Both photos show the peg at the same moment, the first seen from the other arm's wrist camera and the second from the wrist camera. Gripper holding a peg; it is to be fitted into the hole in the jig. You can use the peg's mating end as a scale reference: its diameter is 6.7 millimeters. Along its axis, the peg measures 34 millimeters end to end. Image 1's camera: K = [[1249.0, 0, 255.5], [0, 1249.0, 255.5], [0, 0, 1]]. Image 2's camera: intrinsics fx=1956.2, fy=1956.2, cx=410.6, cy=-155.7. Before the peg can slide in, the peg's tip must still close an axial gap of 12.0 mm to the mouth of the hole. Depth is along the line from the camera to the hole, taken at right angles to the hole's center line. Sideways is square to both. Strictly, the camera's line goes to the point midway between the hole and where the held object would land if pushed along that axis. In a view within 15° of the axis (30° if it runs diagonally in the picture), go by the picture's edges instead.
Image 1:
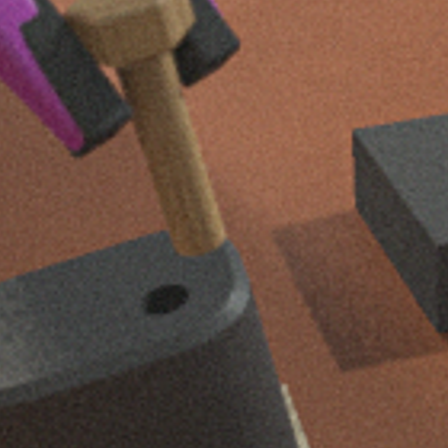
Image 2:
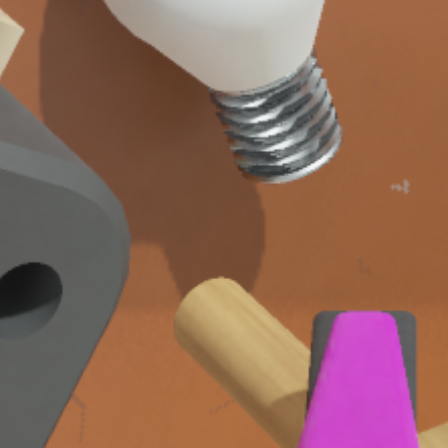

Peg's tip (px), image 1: (199, 241)
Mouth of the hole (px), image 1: (164, 299)
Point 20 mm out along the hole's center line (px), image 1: (121, 174)
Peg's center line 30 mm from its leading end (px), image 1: (130, 22)
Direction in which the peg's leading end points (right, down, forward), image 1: [0.24, 0.82, 0.53]
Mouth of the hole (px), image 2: (23, 301)
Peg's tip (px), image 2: (209, 315)
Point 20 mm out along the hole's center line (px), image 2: (137, 428)
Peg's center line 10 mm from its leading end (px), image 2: (274, 377)
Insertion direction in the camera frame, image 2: [-0.58, -0.30, 0.76]
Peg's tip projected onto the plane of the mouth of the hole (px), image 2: (139, 247)
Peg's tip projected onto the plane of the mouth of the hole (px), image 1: (223, 316)
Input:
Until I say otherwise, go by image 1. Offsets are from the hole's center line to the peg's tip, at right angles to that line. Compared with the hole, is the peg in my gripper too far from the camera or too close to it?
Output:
It's too close to the camera.
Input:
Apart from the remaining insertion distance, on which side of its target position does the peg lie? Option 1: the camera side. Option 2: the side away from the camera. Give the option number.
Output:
1
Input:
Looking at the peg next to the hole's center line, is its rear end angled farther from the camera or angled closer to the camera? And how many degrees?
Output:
0.0 degrees
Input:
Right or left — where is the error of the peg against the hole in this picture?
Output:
Right
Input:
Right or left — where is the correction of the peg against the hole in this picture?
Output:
Left
